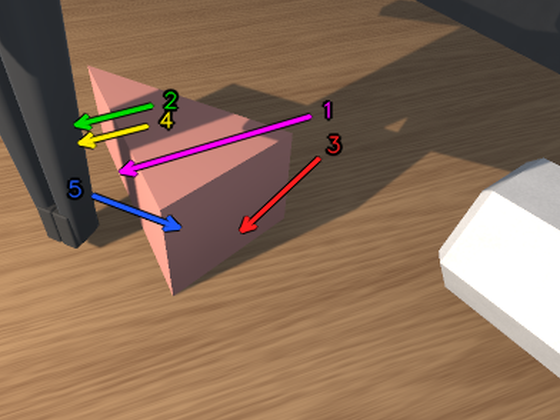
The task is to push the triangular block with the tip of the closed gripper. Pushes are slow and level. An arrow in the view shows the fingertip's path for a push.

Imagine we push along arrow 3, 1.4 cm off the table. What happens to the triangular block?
It slides, and turns clockwise by about 35° (seen from above).
